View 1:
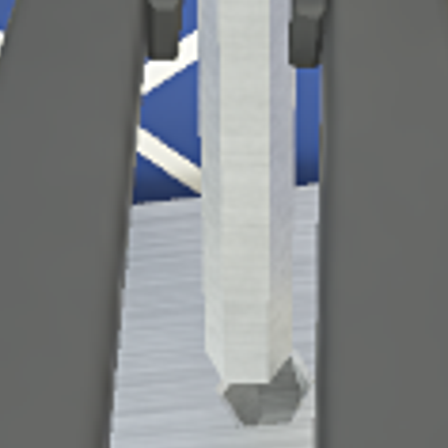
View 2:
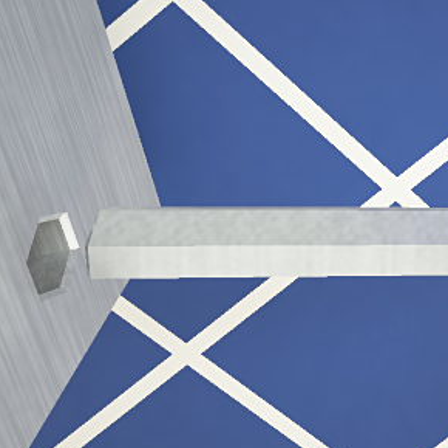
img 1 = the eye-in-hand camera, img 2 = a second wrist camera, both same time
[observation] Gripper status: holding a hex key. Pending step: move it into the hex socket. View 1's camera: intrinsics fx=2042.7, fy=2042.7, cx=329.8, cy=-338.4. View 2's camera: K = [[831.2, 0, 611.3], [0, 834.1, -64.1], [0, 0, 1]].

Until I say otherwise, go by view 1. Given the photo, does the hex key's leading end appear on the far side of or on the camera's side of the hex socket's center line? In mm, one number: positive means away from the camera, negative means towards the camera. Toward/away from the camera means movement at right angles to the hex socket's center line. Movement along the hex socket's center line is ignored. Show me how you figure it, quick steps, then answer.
View 1: tip at (248, 354), hex socket at (265, 385)
View 2: tip at (98, 241), hex socket at (54, 255)
Let g be the gap along the axis, d the offset away from view 1's camera, and s the offset to the right in view 1
s ≈ -0.6 mm
In view 1 it looks 3.1 mm out along the axis: 0.59 g + 0.81 d = 3.1
In view 2 it looks 3.9 mm out along the axis: 0.87 g + 0.3 d + 0.38 s = 3.9
Solving: g = 4.6 mm, d = 0.5 mm
=> 0.5
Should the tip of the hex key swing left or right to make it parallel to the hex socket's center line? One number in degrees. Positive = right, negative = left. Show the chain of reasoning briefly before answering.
Tip at (248, 354)
30 mm back along its center line: (247, 131)
If it were straight, that would be at (175, 138)
The difference has a component of 70.0 px right
At about 12.13 px/mm, that's 70.0 / 12.13 = 5.8 mm
Its tail end leans asin(5.8 / 30) = 11° that way, so its tip points left
=> 11
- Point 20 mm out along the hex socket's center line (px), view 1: (220, 250)
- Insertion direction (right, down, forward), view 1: [0.18, 0.79, 0.58]
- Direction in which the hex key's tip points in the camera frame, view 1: [-0.02, 0.81, 0.58]
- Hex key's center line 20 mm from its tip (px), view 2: (294, 240)
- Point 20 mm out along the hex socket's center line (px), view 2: (247, 224)
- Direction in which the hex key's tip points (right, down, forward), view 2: [-0.98, -0.06, -0.17]
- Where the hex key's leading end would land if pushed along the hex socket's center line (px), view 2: (53, 248)
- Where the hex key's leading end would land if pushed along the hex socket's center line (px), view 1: (258, 384)
